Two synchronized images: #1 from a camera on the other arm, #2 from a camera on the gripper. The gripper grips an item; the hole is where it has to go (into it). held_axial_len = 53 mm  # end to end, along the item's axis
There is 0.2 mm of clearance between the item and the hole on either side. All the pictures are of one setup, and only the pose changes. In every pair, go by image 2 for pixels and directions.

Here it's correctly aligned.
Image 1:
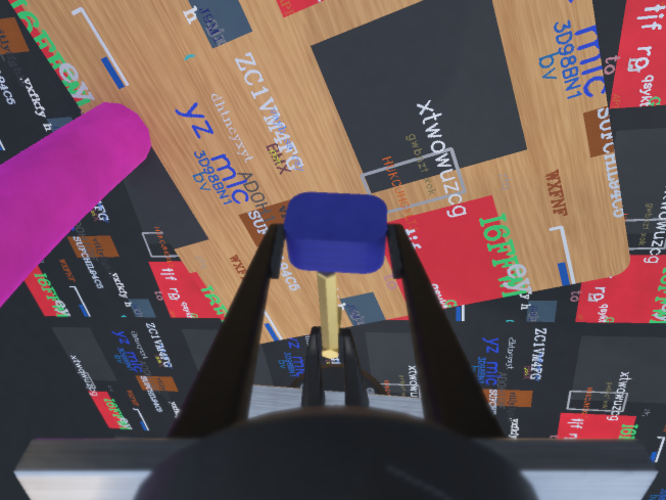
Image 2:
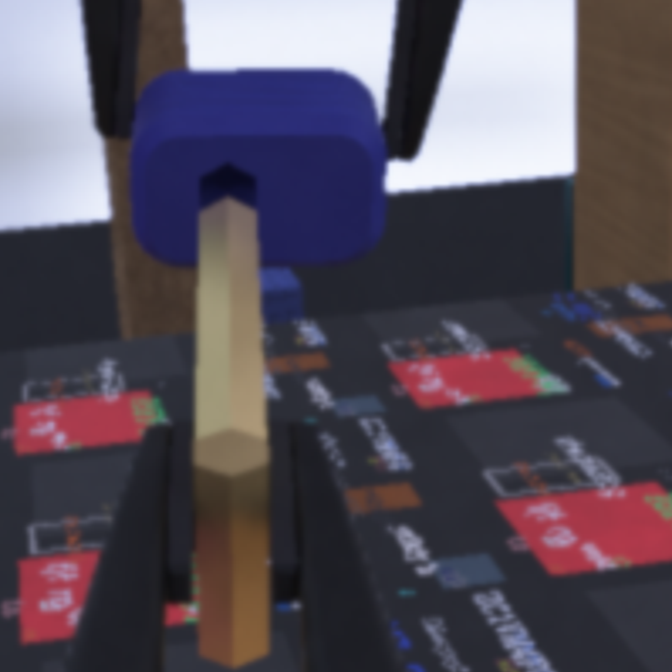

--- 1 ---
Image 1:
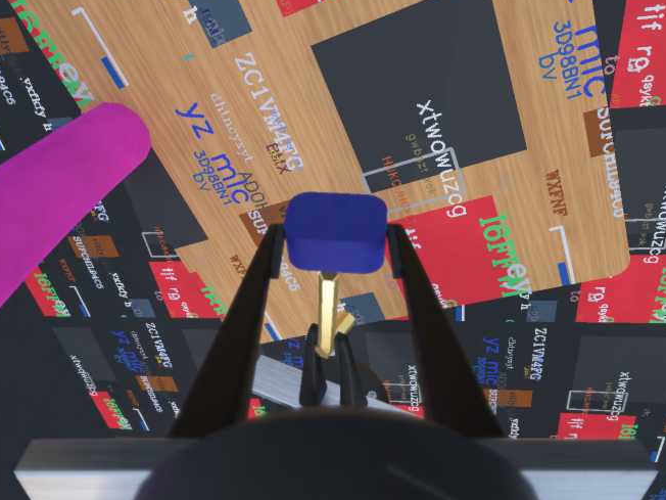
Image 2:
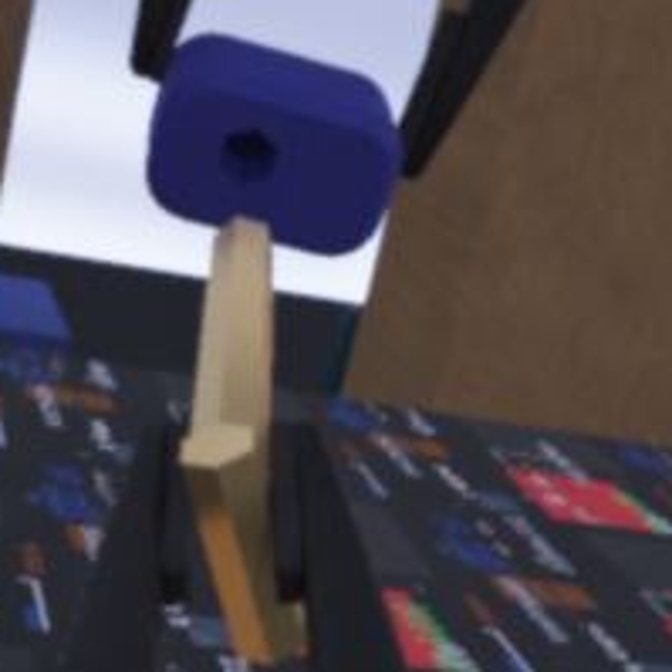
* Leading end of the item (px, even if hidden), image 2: (243, 243)
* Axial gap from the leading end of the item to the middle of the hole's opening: 15.8 mm

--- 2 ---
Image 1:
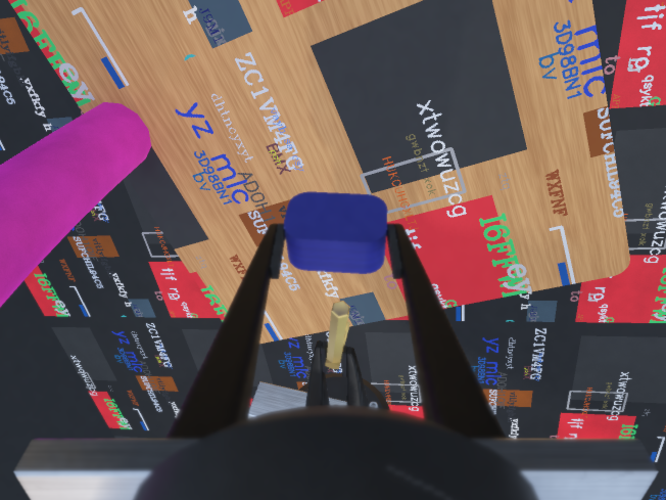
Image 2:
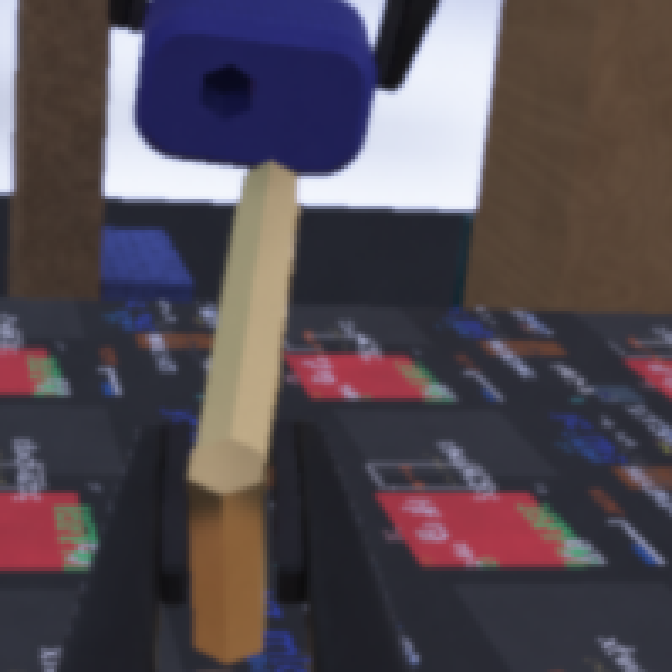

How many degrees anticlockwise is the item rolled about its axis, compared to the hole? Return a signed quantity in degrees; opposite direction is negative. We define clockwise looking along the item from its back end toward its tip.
9
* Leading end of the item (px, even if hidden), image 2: (271, 187)
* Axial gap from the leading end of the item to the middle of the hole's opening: 28.8 mm

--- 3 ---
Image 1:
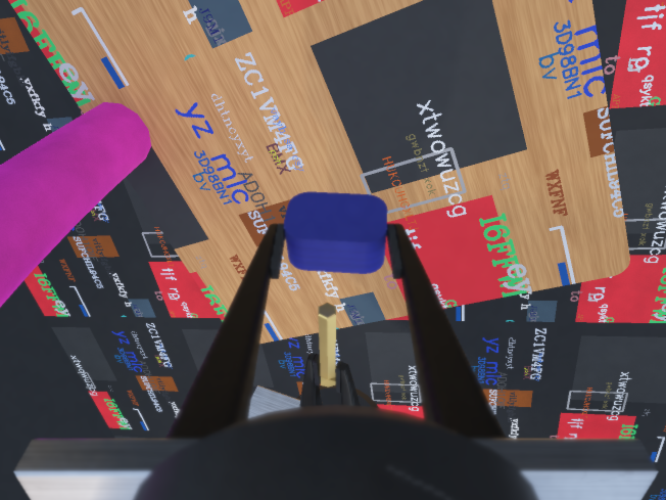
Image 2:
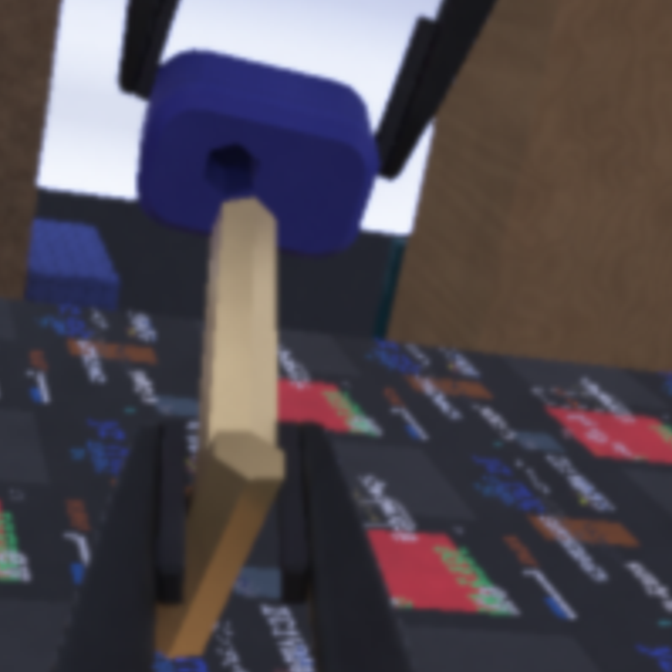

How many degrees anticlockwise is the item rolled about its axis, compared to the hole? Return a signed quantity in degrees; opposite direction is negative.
-6
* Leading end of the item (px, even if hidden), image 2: (244, 223)
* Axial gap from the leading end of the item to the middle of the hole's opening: 24.6 mm

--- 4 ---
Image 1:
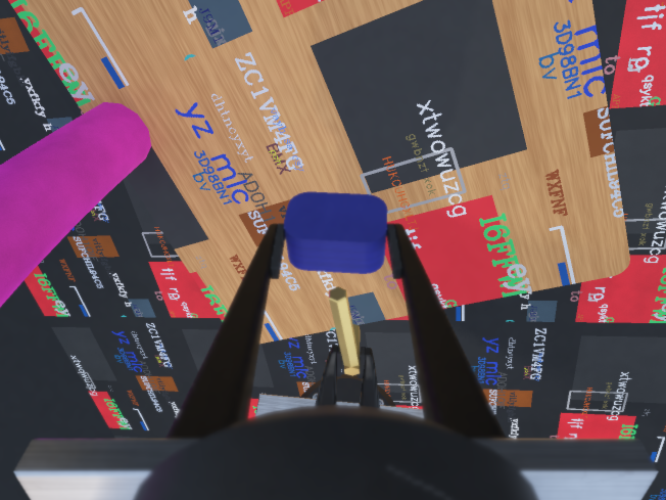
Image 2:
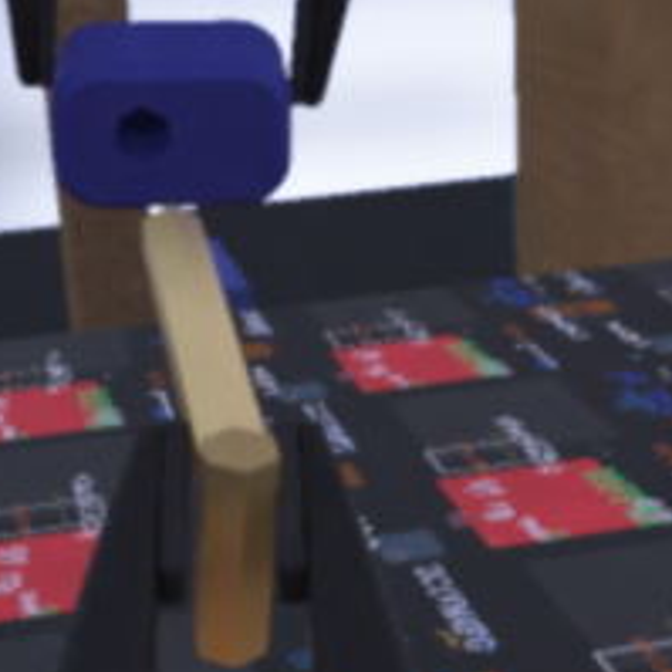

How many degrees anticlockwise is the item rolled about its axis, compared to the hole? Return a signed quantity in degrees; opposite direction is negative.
-3
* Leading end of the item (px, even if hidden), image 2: (170, 231)
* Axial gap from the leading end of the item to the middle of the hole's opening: 23.6 mm

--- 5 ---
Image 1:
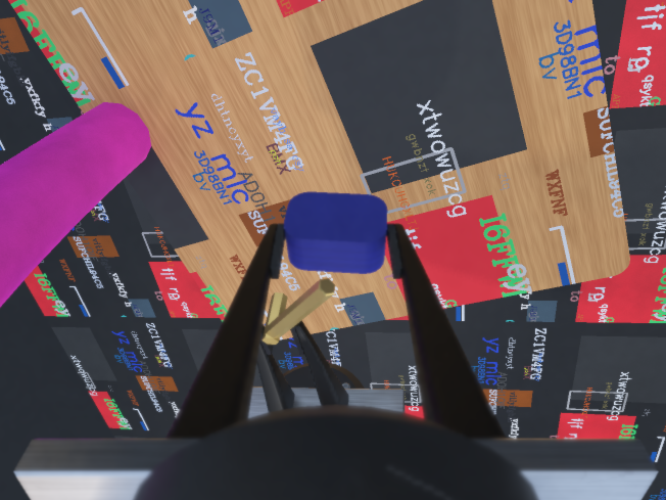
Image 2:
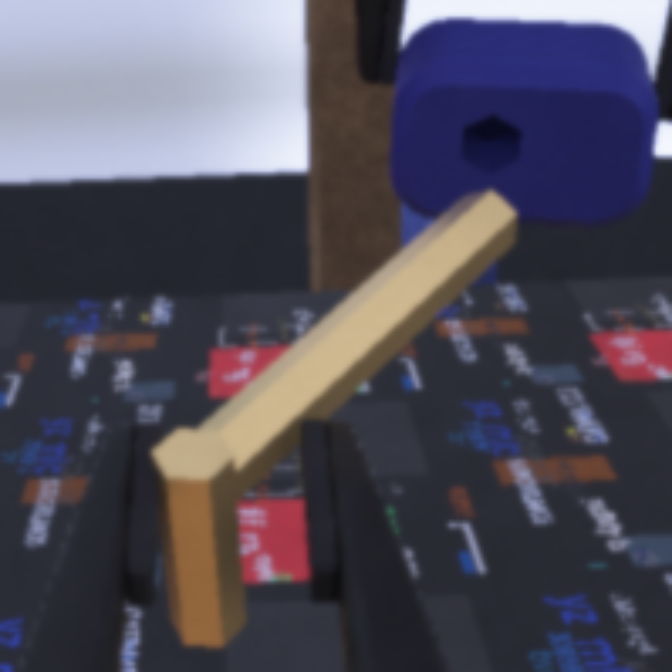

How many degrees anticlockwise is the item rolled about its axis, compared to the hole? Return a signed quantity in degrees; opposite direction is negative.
0
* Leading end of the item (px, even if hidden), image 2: (492, 217)
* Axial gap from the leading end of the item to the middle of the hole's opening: 17.6 mm
